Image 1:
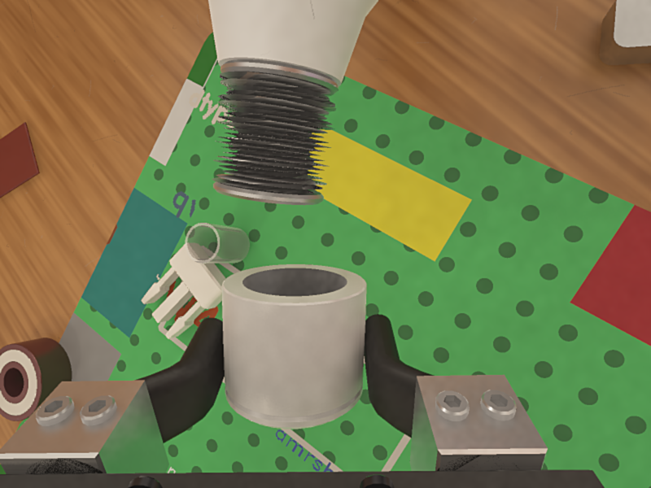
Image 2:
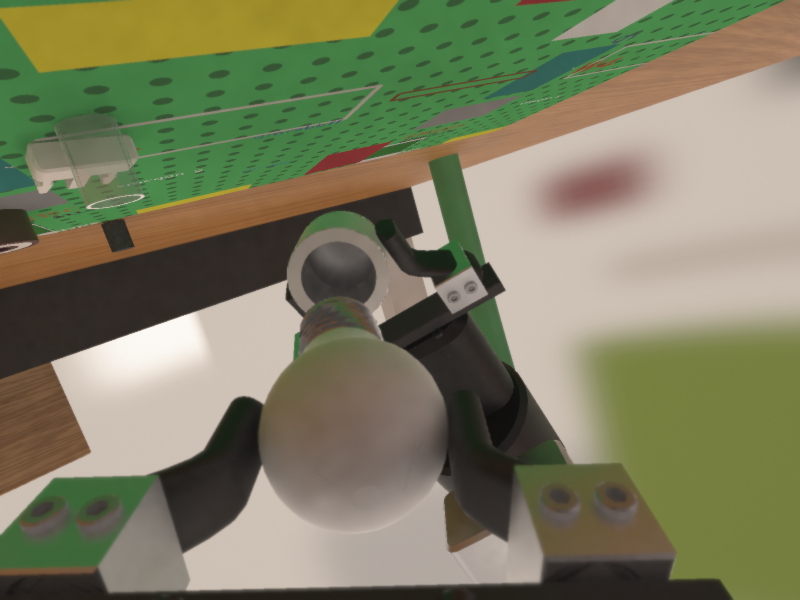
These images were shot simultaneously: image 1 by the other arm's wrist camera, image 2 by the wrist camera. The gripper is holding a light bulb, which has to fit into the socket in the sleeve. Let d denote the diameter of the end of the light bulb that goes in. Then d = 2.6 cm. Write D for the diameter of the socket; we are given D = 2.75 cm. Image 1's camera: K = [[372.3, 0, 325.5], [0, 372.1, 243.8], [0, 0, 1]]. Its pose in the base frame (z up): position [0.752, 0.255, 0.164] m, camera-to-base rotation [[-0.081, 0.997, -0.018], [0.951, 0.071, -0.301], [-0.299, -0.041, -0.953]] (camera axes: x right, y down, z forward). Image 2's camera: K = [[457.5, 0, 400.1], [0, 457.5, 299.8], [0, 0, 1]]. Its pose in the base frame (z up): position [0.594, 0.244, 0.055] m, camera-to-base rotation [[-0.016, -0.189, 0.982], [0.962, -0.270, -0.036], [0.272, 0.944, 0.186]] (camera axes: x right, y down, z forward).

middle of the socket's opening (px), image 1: (295, 280)
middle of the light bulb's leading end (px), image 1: (269, 195)
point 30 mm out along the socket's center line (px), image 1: (295, 164)
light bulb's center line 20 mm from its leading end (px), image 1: (278, 104)
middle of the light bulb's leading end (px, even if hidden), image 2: (338, 331)
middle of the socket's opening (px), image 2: (338, 278)
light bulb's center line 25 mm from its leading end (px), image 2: (345, 368)
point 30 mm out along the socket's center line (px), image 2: (333, 310)
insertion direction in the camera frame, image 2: [-0.07, -0.38, 0.92]
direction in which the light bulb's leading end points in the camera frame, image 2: [-0.19, -0.35, 0.92]
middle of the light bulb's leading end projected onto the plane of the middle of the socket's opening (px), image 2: (342, 304)
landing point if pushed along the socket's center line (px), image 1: (270, 290)
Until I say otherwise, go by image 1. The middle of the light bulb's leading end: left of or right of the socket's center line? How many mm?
left, 6.4 mm
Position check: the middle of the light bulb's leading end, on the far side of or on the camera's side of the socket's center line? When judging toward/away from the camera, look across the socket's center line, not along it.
camera's side
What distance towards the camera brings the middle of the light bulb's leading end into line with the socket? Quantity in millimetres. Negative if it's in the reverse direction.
-8.7
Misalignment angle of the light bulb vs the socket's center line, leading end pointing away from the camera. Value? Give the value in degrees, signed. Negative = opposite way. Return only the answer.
+4
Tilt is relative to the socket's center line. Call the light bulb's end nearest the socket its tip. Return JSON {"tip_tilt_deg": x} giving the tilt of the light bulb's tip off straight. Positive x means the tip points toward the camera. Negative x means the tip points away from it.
{"tip_tilt_deg": -4}
